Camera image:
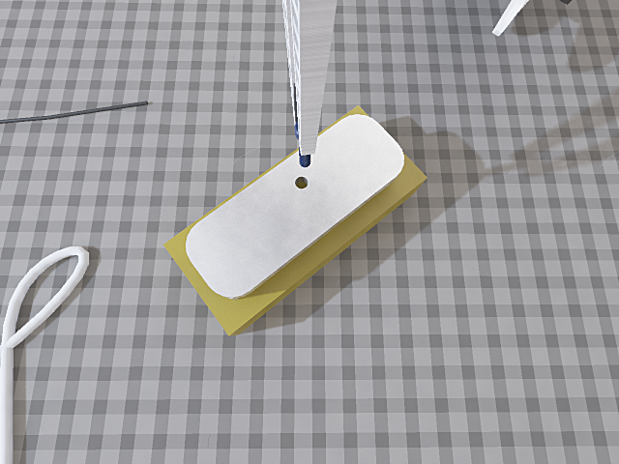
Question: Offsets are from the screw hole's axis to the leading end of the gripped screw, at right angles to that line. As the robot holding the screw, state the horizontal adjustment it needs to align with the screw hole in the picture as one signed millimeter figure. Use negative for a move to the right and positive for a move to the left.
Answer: +1.5 mm

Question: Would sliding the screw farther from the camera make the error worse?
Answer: No
